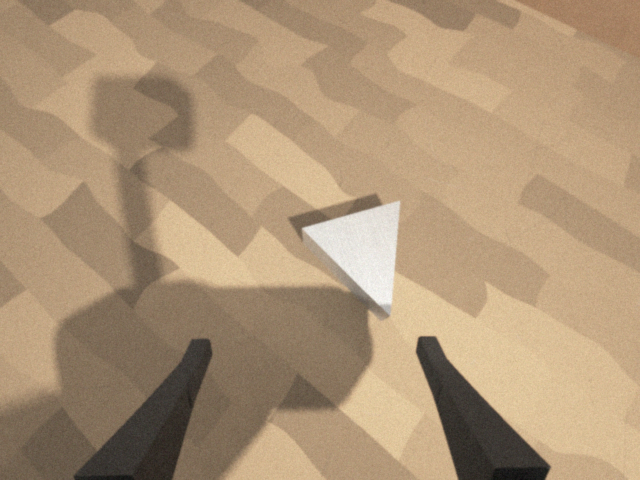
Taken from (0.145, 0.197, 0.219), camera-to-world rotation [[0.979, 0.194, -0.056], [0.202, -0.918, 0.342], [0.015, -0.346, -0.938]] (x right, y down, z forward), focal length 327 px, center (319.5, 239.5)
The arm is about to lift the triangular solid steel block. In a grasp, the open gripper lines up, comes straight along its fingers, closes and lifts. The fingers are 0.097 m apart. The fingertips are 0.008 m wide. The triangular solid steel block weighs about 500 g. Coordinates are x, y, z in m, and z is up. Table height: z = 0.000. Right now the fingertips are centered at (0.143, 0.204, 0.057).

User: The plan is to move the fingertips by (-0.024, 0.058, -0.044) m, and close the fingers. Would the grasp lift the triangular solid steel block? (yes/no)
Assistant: no

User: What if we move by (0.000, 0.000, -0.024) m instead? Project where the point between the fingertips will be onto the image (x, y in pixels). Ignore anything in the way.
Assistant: (314, 347)

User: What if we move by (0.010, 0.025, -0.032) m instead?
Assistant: (339, 307)

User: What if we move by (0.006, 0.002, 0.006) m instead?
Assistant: (328, 342)
